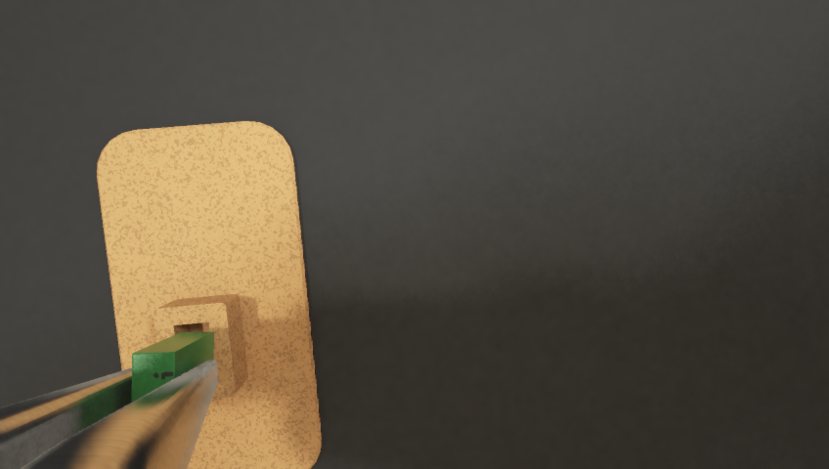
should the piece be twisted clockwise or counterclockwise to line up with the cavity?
counterclockwise

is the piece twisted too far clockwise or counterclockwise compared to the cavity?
clockwise

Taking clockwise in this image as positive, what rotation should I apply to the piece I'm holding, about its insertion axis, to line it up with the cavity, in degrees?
-4.7°

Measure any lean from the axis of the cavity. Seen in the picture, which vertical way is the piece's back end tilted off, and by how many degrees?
Up, 7.0°

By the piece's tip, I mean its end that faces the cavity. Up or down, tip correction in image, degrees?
Up 7.0°

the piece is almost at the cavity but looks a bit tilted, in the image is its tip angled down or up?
its tip is angled down.

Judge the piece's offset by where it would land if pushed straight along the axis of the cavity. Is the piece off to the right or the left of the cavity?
It's off to the right.

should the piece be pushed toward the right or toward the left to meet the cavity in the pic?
toward the left

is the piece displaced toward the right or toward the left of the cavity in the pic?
toward the right

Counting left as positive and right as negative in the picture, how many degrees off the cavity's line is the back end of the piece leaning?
-4.5°

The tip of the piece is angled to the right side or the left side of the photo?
It is angled to the left side.

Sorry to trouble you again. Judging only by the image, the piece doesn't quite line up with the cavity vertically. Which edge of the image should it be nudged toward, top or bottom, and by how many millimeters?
Top, 0.7 mm

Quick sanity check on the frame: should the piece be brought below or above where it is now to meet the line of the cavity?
Above

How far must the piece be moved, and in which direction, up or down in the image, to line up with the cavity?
0.7 mm up
